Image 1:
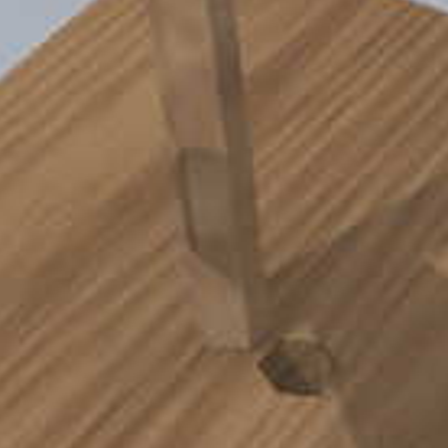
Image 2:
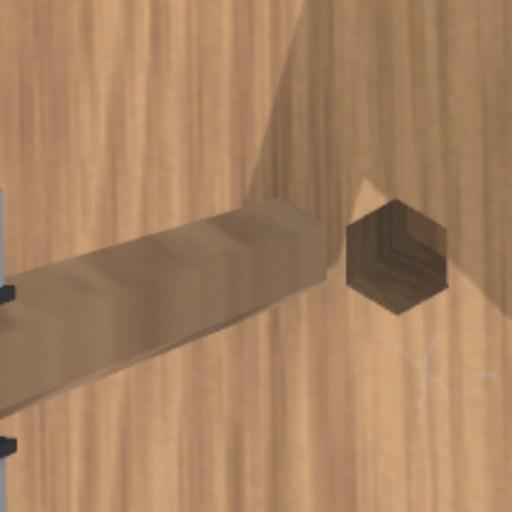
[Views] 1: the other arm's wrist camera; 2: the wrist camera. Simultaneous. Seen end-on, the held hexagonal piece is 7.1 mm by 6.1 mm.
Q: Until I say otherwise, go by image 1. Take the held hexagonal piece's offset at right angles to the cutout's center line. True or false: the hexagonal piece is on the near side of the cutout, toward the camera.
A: False
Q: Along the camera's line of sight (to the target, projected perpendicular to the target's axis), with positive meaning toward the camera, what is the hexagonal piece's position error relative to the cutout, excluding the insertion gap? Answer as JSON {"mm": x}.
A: {"mm": -4}
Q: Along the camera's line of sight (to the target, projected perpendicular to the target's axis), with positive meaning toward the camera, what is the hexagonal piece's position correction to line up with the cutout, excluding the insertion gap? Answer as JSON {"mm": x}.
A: {"mm": 4}
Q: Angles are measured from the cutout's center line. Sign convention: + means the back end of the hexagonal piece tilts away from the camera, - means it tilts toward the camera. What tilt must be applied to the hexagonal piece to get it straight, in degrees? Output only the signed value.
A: -5
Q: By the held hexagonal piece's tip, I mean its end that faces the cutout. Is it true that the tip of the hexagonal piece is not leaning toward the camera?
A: No
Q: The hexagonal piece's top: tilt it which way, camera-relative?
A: Toward the camera.
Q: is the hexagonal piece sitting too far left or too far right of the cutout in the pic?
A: too far left
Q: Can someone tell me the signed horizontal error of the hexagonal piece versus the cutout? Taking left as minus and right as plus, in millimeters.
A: -6 mm
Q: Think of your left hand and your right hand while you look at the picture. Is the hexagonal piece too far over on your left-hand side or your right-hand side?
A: It's too far over on the left-hand side.
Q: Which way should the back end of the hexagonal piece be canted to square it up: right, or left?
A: It should be canted right.
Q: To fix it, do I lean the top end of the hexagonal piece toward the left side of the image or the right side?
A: Right side
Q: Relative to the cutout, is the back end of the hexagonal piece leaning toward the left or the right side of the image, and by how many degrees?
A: Toward the left side, 7 degrees
